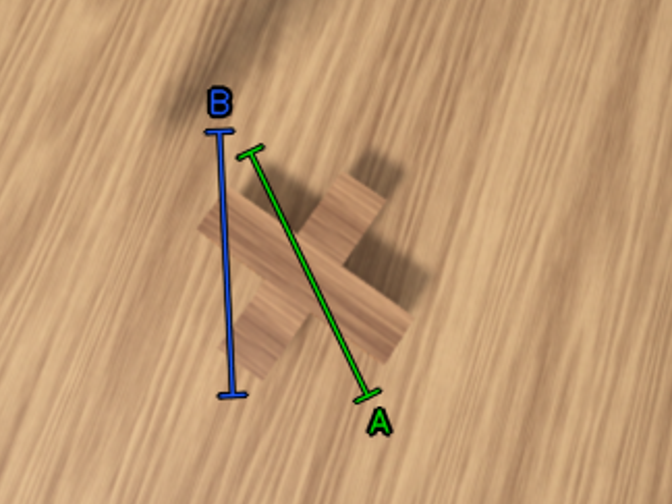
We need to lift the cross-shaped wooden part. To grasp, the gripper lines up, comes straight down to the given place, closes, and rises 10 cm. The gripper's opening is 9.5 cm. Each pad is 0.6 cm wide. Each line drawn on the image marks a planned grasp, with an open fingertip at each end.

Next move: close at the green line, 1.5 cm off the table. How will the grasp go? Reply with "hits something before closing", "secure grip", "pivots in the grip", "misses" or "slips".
secure grip
